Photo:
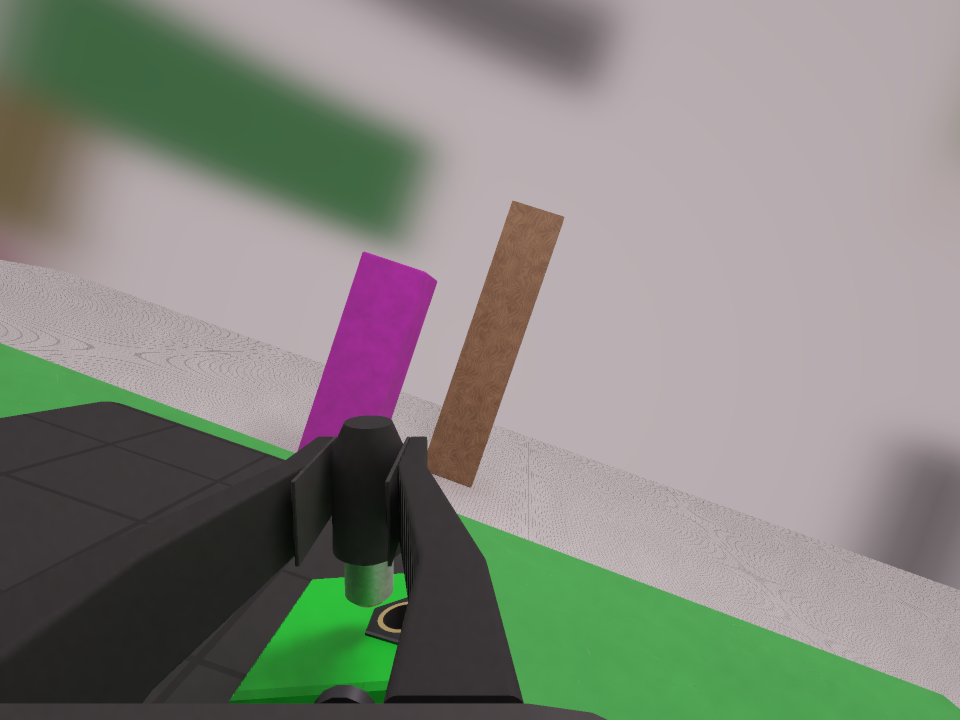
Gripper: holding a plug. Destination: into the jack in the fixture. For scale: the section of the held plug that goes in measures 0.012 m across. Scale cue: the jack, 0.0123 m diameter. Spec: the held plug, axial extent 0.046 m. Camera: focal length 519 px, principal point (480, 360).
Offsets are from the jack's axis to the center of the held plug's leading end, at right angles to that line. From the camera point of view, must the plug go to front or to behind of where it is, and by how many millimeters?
To behind, 1 mm
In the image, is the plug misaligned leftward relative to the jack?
Yes
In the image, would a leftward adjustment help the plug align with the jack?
No
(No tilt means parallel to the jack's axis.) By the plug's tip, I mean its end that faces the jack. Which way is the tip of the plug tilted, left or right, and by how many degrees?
Left, 4 degrees
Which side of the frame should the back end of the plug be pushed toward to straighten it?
Left
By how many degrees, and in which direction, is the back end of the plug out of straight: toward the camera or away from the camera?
8°, toward the camera
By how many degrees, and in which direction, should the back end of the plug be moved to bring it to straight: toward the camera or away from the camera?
8°, away from the camera
